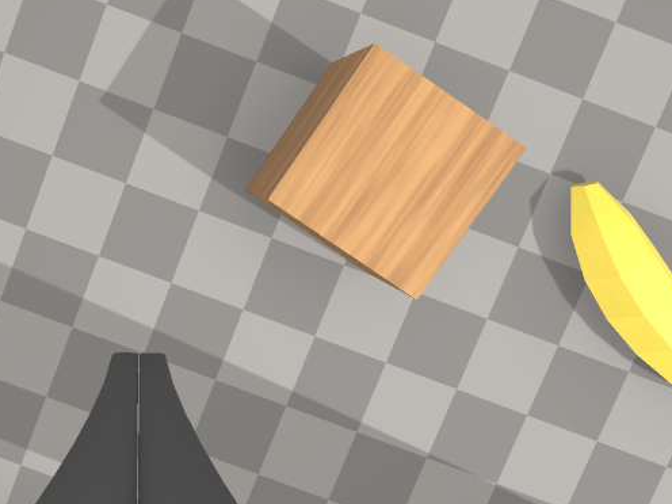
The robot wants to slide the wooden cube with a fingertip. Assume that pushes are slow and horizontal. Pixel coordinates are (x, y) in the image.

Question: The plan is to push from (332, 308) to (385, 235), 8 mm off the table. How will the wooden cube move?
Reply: It slides, and turns counterclockwise by about 20° (seen from above).
